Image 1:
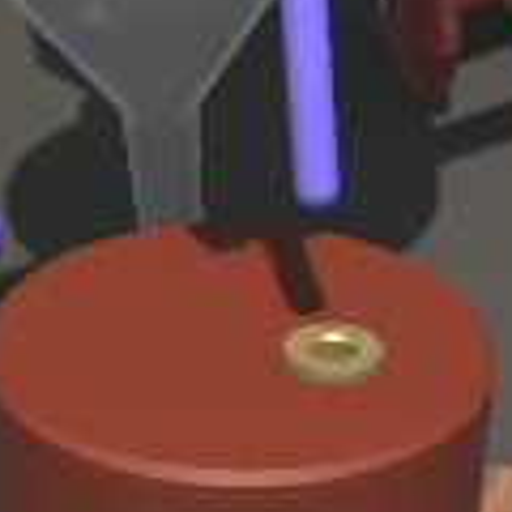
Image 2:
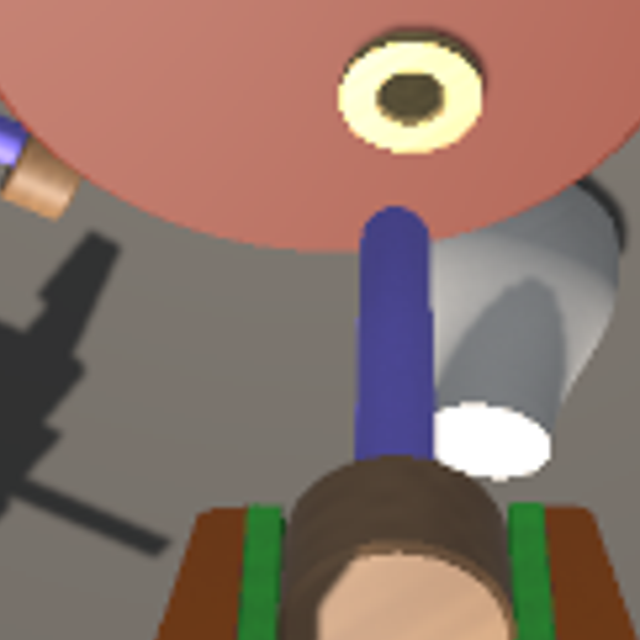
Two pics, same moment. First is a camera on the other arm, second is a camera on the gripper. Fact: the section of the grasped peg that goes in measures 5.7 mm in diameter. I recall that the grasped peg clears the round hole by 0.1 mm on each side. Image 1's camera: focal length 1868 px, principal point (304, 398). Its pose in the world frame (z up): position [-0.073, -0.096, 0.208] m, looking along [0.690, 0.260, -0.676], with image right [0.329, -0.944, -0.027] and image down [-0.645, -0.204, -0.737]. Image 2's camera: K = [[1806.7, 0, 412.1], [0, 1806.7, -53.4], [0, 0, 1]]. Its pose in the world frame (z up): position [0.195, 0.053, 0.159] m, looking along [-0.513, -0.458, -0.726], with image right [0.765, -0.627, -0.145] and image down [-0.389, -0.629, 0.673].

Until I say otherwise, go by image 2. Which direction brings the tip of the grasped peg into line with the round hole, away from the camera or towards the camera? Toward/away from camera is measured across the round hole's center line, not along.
away

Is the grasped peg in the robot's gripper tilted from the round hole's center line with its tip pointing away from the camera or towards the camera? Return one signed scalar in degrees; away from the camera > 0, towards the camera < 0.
12

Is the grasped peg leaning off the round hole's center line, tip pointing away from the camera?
yes

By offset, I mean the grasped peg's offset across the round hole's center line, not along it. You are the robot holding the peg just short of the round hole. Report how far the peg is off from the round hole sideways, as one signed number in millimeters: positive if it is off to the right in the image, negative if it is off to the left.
-1.5 mm

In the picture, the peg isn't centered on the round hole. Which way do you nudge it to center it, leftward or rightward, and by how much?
Rightward, 1.5 mm
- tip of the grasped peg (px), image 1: (318, 208)
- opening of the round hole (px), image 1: (333, 347)
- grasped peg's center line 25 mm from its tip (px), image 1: (304, 11)
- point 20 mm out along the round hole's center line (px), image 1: (341, 211)
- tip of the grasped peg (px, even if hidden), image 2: (395, 222)
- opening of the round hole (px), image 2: (411, 98)
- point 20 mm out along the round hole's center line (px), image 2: (413, 252)
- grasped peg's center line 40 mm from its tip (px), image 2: (395, 566)
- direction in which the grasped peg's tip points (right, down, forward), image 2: [-0.01, -0.41, 0.91]
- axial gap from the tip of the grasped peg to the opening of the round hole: 19.5 mm
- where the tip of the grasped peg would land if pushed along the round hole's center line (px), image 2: (394, 74)
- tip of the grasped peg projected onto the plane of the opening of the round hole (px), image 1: (311, 340)

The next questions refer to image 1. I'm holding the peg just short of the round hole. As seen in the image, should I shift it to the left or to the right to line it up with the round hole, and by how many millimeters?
To the right, 2.9 mm

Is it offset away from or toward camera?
Away
